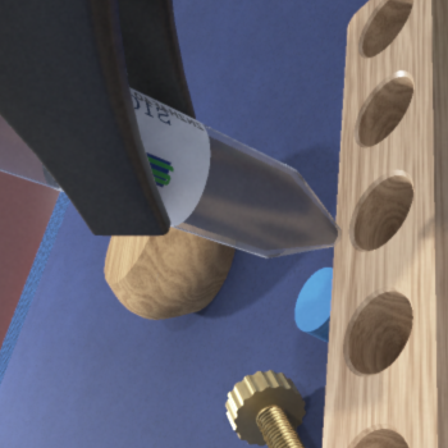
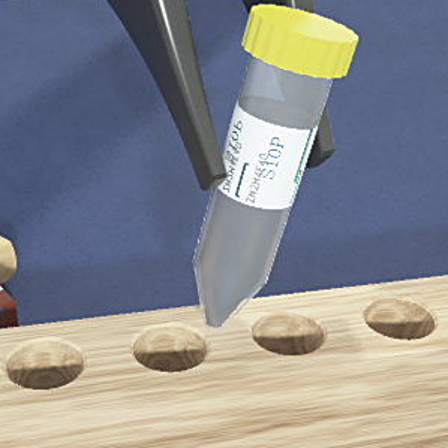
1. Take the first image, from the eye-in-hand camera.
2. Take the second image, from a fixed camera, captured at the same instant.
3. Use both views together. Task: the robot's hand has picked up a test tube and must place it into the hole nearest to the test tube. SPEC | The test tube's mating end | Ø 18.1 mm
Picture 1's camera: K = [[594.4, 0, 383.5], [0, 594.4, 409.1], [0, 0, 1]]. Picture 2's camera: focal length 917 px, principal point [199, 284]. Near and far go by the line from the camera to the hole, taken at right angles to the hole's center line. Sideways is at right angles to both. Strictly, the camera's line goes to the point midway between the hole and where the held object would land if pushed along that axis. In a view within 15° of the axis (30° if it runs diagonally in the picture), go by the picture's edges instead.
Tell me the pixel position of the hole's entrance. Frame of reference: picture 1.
[379, 211]

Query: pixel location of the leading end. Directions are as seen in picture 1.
[334, 236]

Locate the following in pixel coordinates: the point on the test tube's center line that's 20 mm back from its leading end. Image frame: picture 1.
[260, 206]

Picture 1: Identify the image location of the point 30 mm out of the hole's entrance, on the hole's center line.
[274, 133]

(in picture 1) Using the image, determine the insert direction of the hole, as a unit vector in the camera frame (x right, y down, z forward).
[0.68, 0.28, 0.68]

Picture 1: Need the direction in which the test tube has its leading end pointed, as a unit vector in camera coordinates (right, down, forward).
[0.65, 0.07, 0.76]

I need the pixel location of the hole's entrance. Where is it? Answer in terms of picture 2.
[170, 346]

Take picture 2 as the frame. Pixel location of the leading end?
[212, 326]

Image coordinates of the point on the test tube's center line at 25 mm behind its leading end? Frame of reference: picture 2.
[239, 237]

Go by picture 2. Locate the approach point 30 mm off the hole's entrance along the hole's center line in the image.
[171, 244]

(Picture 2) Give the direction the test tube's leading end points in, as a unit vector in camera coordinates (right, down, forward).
[-0.24, 0.84, 0.48]

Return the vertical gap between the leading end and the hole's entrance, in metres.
0.009

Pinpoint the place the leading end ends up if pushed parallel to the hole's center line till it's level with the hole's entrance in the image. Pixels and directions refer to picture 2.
[211, 354]

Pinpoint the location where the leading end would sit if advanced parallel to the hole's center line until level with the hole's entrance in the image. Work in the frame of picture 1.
[362, 254]

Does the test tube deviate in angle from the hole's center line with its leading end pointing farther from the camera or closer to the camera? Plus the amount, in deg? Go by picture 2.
5° closer

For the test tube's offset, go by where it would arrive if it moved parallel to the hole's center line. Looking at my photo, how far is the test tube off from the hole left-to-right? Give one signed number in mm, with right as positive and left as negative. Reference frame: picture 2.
+10 mm

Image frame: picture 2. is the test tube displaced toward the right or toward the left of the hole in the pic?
toward the right

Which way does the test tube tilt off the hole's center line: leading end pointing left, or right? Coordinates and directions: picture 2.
Left

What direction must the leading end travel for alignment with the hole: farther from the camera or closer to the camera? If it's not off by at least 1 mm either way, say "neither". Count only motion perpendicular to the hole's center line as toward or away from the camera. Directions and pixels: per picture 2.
Farther

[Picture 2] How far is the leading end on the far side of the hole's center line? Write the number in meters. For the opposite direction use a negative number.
-0.003
